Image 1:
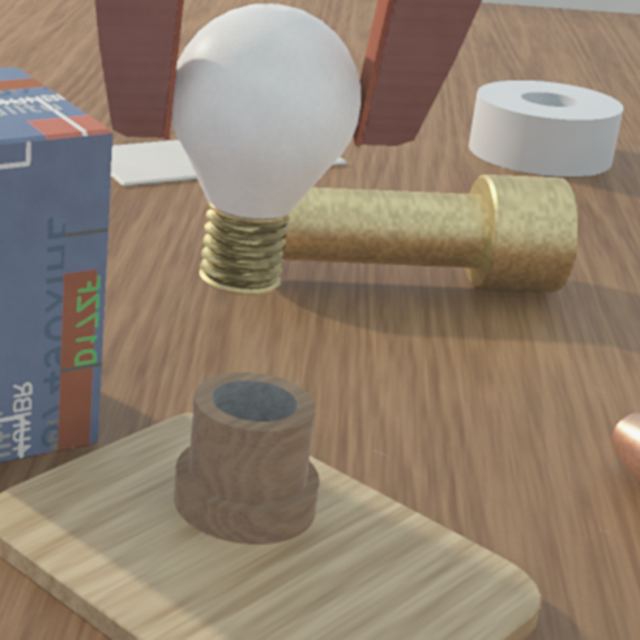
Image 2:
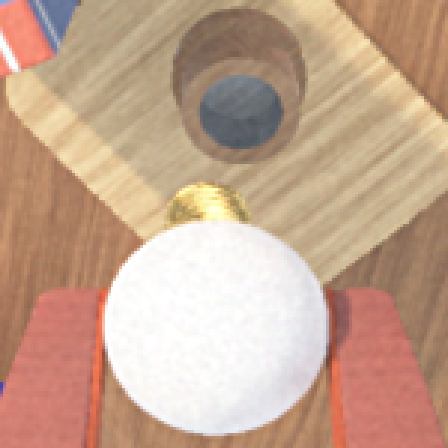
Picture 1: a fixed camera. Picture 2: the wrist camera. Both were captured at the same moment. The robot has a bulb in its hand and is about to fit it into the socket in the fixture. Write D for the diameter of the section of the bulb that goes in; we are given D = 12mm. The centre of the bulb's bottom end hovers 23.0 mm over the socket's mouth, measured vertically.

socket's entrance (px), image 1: x=254, y=400
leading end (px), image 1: x=238, y=280
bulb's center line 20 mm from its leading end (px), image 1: x=257, y=149
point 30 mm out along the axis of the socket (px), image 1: x=272, y=221
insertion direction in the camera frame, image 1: [-0.03, 0.92, 0.39]
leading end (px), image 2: x=207, y=216
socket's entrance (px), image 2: x=241, y=112
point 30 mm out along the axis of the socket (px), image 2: x=245, y=204
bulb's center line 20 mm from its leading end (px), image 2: x=213, y=294
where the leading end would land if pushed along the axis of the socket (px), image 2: x=208, y=146
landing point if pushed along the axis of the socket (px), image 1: x=226, y=418
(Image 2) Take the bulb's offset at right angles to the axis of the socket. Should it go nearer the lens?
Yes
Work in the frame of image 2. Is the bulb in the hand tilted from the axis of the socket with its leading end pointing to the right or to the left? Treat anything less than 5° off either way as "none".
none
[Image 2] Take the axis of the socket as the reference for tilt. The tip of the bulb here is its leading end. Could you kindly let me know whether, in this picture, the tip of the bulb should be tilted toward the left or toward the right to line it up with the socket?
The tip should be tilted toward the right.
